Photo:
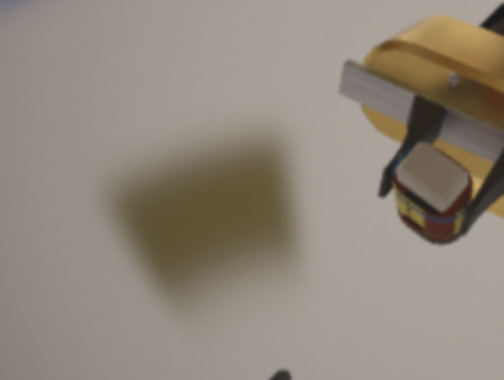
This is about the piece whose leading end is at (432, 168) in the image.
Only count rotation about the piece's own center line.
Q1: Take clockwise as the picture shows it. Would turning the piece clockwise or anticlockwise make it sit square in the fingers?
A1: anticlockwise

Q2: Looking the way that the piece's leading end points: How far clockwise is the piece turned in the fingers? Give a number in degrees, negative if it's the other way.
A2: -12
